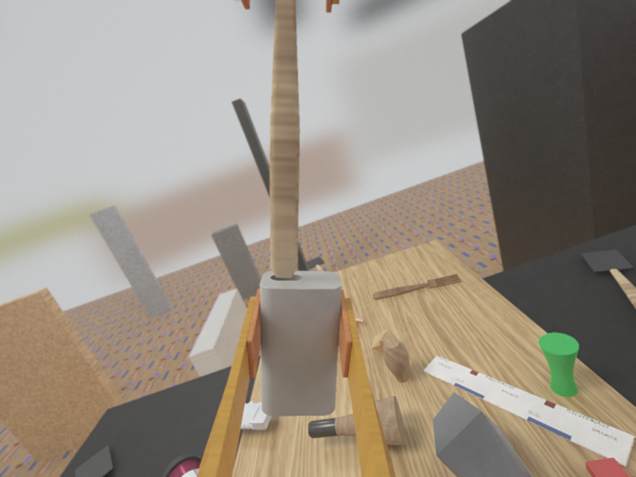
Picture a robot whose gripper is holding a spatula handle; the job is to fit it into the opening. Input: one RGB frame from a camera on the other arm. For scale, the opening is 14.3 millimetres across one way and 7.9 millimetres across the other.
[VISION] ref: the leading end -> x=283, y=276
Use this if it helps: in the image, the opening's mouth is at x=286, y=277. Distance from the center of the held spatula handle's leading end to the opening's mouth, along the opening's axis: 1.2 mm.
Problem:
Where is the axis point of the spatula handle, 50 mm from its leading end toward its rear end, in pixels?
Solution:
x=284, y=160
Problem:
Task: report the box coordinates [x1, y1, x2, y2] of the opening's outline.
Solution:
[270, 274, 301, 280]
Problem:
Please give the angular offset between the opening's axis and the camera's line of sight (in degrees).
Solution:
70°
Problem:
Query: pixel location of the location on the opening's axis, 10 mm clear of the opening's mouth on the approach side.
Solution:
x=286, y=256
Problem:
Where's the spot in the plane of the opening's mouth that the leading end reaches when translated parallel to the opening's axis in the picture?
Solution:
x=283, y=279
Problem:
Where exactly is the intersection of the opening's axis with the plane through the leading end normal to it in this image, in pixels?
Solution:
x=286, y=274
